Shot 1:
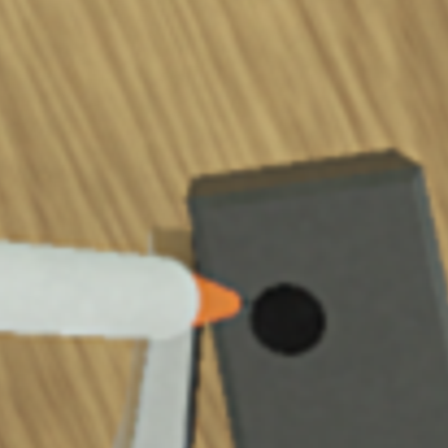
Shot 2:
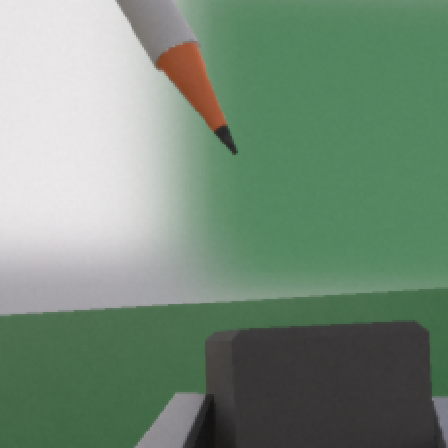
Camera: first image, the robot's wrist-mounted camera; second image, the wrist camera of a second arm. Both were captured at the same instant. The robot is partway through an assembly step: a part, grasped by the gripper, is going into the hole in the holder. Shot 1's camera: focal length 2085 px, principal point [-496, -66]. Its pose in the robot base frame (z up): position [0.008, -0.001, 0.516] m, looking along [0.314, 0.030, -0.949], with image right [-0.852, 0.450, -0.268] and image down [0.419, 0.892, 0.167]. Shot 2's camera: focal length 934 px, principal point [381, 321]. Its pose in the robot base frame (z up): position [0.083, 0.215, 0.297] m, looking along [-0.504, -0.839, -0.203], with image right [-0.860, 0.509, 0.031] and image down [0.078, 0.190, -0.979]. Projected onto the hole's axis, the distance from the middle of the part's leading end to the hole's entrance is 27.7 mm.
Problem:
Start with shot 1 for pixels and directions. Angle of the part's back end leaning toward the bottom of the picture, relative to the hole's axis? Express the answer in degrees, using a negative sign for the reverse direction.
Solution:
-7
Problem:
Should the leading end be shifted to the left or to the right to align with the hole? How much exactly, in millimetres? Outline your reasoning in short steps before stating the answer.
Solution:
Leading end at [249, 304], hole at [287, 319]
Gap along the axis ≈ 27.7 mm
Pushed straight in, it lands at [247, 277]
Its miss has a component of 39.4 px to the left
Scale that way ≈ 9.06 px/mm
Offset = 39.4 / 9.06 = 4.3 mm
Final answer: 4.3 mm right
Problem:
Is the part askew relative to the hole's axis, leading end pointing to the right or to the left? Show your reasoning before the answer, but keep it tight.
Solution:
Leading end at [249, 304]
30 mm back along its center line: [99, 293]
If it were straight, that would be at [252, 342]
The difference has a component of 153.1 px to the left
At about 11.2 px/mm, that's 153.1 / 11.2 = 13.7 mm
Its back end leans asin(13.7 / 30) = 27° that way, so its leading end points to the right
Final answer: Right
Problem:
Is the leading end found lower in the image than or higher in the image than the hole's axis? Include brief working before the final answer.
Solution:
Leading end at [249, 304], hole at [287, 319]
Gap along the axis ≈ 27.7 mm
Pushed straight in, it lands at [247, 277]
Its miss has a component of 40.6 px toward the top of the picture
Scale that way ≈ 8.57 px/mm
Offset = 40.6 / 8.57 = 4.7 mm
Final answer: Higher
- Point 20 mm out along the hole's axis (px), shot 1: [292, 342]
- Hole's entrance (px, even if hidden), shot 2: [272, 328]
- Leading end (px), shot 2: [235, 153]
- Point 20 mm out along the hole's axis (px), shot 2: [265, 197]
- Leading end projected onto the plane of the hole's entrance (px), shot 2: [244, 329]
